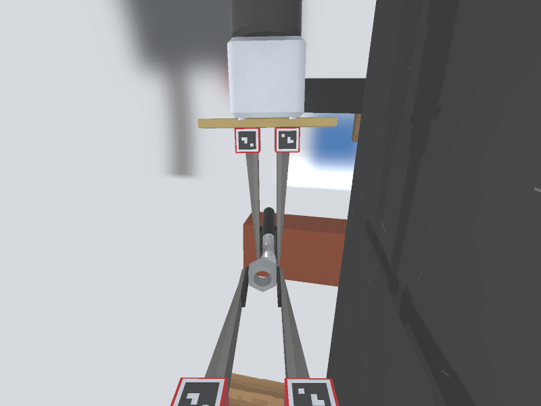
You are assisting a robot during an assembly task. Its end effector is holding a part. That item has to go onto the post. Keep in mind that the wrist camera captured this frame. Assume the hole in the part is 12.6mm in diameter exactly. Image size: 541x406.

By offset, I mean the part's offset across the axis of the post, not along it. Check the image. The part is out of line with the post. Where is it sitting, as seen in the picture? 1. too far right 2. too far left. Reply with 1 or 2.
2
